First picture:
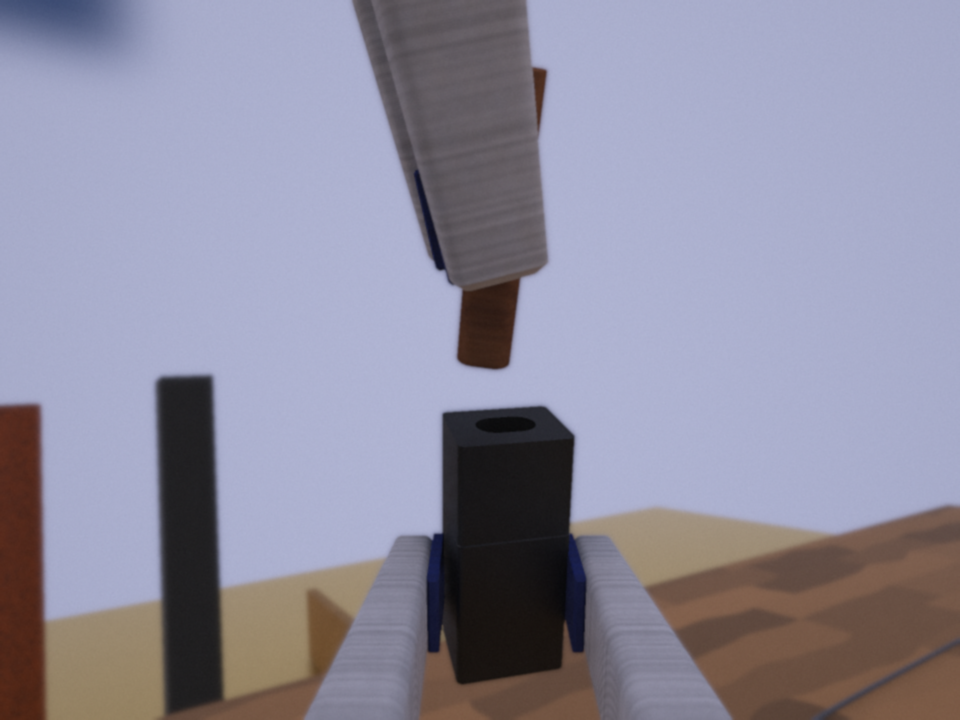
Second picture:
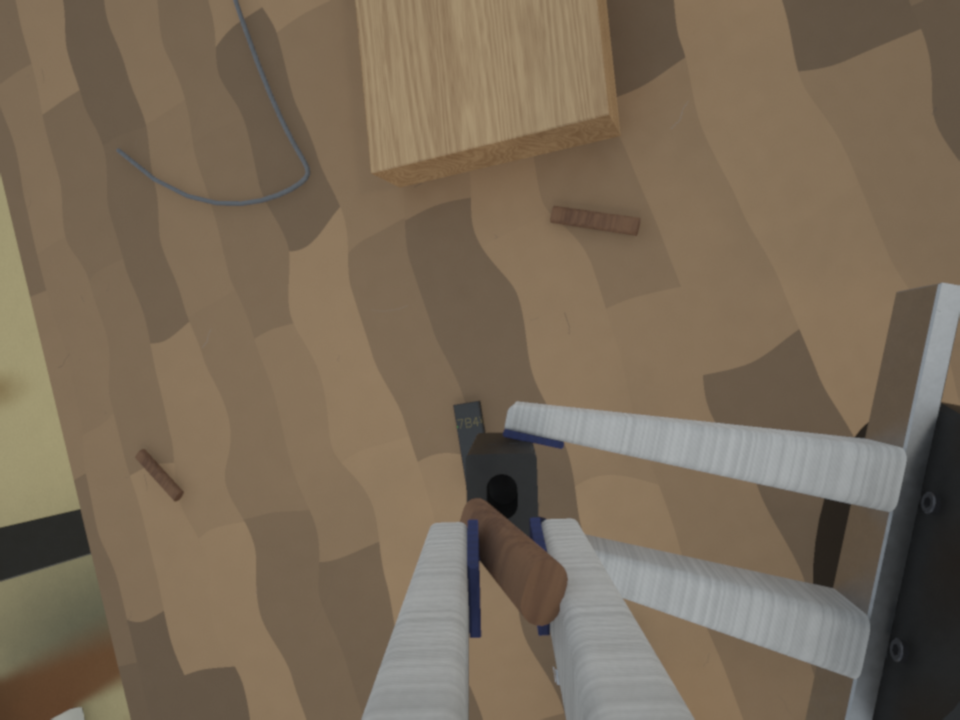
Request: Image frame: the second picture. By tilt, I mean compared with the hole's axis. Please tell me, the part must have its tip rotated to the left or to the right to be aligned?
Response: To the right.

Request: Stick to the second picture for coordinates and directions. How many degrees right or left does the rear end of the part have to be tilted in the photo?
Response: 16° left.

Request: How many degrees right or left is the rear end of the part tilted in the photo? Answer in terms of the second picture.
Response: 16° right.

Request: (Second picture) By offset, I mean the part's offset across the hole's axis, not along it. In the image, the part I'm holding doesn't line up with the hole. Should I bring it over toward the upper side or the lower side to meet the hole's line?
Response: upper

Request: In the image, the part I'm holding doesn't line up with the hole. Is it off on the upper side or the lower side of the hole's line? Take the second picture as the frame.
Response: lower

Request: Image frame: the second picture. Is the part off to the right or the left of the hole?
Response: It's off to the left.

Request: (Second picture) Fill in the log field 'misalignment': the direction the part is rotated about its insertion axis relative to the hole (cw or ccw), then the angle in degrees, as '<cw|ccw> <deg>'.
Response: cw 19

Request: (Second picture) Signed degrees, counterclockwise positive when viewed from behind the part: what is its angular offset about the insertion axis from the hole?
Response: -19

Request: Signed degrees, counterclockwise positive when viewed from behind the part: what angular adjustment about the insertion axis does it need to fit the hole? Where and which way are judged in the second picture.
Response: +19

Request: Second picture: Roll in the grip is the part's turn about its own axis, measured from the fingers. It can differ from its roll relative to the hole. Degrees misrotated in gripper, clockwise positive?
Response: +19°

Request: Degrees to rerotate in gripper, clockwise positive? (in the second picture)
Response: -19°
